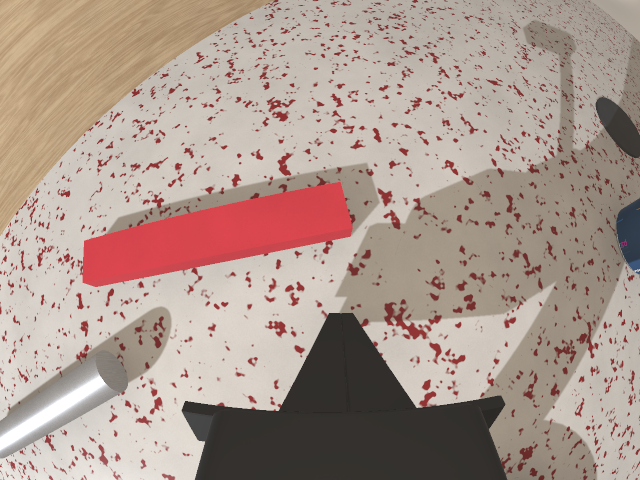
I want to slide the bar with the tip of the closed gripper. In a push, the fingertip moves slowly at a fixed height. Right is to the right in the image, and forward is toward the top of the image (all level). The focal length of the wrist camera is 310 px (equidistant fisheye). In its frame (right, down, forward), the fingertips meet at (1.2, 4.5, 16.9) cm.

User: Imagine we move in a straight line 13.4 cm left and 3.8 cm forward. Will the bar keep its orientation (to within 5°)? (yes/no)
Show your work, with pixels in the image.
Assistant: The push goes from (340, 320) to (137, 254).
In the image, it goes mostly left.
The center of mass is at (200, 238).
The push's line passes below the center of mass.
Pushing left, below the center of mass, turns it clockwise.
Answer: no
